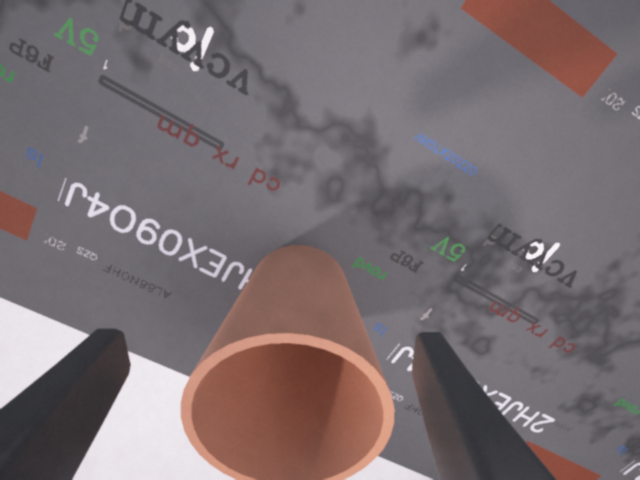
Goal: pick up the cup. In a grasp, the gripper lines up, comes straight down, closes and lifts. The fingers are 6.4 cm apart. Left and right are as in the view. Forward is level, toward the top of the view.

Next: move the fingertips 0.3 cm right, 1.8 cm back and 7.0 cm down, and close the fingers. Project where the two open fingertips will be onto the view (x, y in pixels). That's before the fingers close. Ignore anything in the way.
[220, 270] and [379, 272]

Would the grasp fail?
Yes

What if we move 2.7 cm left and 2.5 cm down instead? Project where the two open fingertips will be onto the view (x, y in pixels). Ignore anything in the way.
[70, 290] and [299, 293]

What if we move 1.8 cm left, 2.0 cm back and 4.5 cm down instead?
[142, 310] and [327, 312]

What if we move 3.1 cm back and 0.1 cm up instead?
[149, 452] and [403, 454]
